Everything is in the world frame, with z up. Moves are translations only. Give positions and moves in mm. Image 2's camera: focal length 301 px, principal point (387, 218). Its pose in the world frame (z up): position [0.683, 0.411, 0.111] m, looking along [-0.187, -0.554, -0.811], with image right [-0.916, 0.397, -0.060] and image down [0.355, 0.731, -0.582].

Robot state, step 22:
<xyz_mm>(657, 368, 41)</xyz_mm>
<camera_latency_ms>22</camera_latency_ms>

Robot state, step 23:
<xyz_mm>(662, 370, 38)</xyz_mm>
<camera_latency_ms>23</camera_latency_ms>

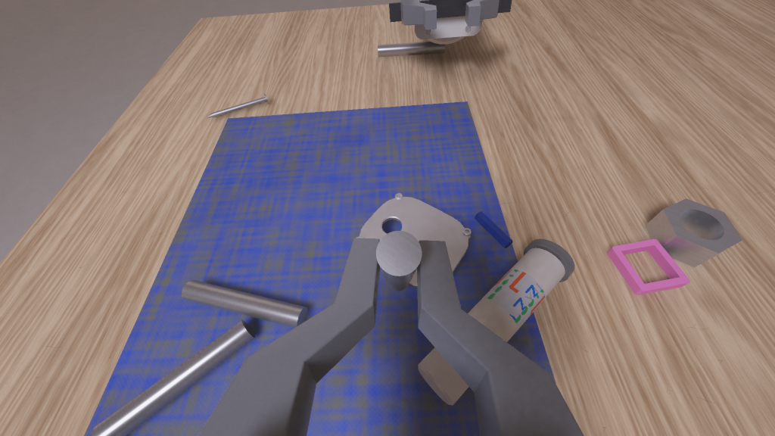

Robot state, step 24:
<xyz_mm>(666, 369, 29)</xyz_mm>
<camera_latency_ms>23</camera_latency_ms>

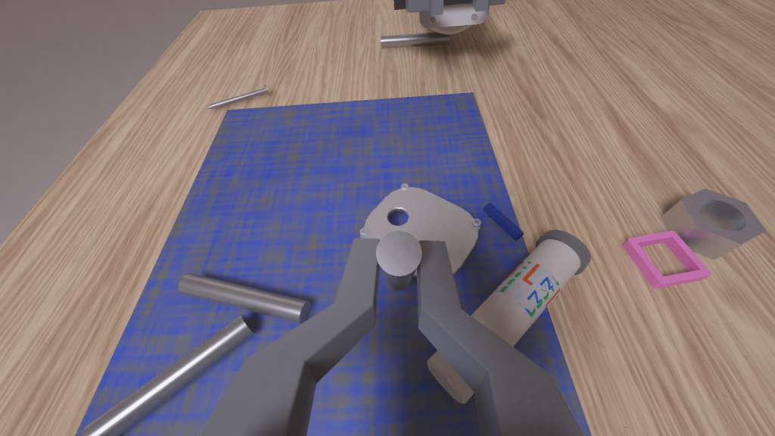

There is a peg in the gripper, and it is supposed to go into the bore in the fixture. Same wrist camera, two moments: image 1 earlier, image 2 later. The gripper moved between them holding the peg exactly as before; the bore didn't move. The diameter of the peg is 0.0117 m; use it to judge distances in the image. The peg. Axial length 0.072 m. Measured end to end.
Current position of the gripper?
(666, 369, 29)
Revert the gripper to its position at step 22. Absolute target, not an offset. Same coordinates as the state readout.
(657, 368, 41)
